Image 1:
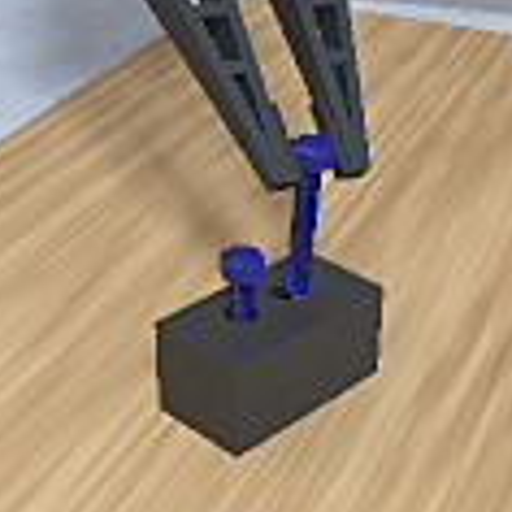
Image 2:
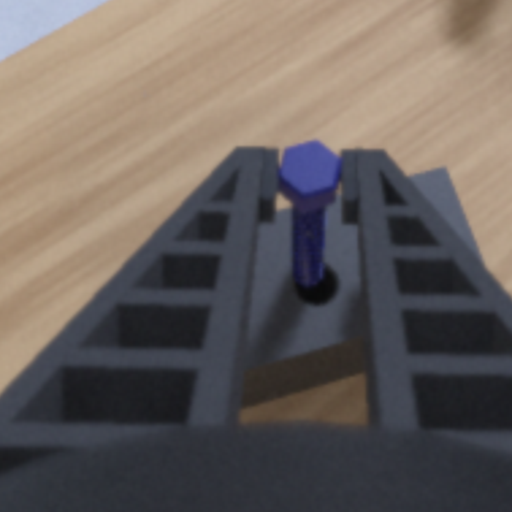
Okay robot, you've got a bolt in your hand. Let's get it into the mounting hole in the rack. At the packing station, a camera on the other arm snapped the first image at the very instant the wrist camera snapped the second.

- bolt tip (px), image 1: (295, 291)
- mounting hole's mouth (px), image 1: (284, 290)
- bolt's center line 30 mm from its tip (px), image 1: (308, 177)
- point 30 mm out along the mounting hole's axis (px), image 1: (287, 174)
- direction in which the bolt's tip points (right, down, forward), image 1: [-0.03, 0.82, 0.57]
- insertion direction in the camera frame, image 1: [0.04, 0.84, 0.55]
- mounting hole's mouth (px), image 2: (316, 284)
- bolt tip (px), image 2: (307, 270)
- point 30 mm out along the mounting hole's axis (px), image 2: (329, 216)
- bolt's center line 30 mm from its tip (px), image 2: (309, 192)
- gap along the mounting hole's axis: 0.4 mm
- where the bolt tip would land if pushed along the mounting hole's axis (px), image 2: (307, 271)
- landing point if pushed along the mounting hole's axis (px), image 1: (295, 292)
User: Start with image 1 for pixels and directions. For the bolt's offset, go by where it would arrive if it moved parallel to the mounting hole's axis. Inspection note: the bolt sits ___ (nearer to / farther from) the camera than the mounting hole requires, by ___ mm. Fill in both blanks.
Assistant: Nearer to, 1.1 mm
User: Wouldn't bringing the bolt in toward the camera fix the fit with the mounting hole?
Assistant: No
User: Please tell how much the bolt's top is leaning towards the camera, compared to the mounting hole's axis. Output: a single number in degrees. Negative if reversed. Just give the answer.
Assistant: 1.0
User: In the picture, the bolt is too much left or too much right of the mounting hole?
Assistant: Too much right
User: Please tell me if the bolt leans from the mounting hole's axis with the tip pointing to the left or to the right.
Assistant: left
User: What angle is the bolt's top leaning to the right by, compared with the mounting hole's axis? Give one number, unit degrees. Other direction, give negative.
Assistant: 4.2
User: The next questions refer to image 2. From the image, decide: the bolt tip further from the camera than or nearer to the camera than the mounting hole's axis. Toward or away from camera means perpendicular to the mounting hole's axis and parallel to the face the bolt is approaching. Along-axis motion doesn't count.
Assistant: further
